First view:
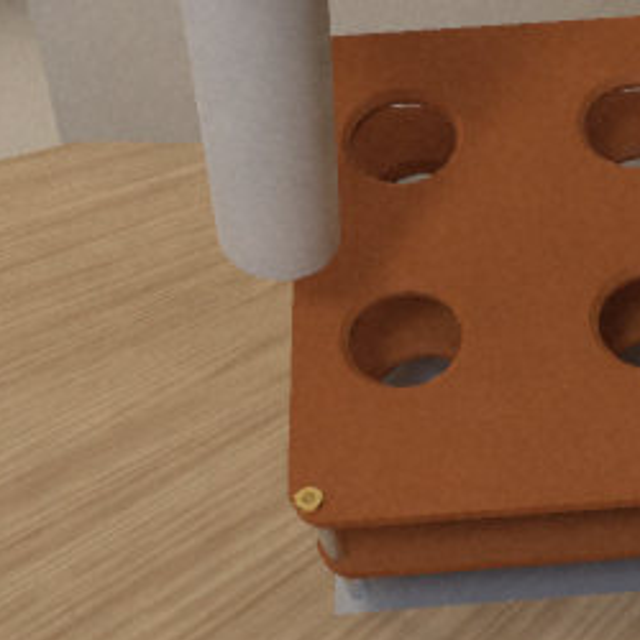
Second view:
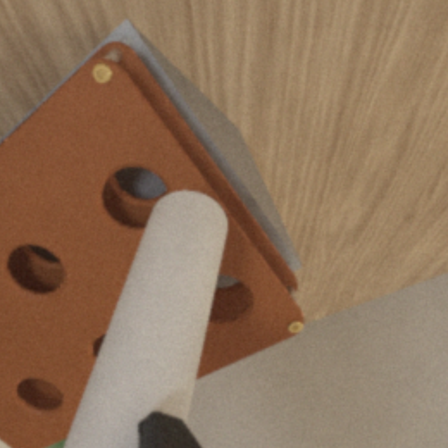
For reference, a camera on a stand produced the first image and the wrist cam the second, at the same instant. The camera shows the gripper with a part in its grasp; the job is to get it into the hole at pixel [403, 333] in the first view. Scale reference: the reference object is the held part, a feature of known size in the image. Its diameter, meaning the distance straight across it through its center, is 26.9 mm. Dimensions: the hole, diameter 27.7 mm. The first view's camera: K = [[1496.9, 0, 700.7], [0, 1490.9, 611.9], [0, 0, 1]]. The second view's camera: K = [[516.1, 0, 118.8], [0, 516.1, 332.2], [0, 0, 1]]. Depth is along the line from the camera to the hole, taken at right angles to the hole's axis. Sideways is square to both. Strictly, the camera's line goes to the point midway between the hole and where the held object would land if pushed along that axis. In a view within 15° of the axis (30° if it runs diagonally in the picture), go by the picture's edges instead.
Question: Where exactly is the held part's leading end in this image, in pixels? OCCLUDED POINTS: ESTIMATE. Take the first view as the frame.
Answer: x=280, y=237
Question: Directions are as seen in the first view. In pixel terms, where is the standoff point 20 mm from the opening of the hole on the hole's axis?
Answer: x=387, y=285
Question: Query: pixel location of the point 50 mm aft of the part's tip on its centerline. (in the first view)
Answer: x=262, y=69
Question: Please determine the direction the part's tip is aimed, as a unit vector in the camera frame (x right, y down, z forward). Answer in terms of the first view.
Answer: [-0.18, 0.45, 0.88]
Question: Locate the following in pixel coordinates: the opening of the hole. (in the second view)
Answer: x=134, y=201
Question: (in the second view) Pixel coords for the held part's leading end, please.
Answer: x=189, y=221
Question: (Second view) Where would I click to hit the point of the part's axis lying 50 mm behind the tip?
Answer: x=158, y=325
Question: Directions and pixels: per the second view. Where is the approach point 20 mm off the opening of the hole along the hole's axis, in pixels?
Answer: x=126, y=225
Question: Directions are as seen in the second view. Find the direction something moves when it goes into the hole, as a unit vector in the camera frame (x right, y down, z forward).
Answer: [0.16, -0.63, 0.76]
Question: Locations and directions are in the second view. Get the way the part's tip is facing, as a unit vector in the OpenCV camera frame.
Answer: [0.26, -0.74, 0.62]
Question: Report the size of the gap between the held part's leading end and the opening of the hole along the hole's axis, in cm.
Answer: 2.9 cm
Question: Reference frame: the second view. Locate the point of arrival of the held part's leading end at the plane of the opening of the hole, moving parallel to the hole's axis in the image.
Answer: x=193, y=187
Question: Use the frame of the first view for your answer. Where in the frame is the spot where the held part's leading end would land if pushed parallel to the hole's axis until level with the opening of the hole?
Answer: x=310, y=309
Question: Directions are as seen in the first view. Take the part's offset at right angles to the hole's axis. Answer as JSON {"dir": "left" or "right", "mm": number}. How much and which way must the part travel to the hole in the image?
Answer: {"dir": "right", "mm": 19}
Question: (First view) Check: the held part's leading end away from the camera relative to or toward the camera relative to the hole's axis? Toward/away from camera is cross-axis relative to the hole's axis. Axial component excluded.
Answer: Away
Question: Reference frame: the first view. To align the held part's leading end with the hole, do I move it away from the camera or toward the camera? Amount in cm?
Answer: Toward, 1.6 cm
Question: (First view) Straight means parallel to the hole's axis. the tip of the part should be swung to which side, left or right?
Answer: right
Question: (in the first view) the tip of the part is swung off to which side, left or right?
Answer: left
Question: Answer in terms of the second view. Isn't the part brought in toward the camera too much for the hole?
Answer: Yes
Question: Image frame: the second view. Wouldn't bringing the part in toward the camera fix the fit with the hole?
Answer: No
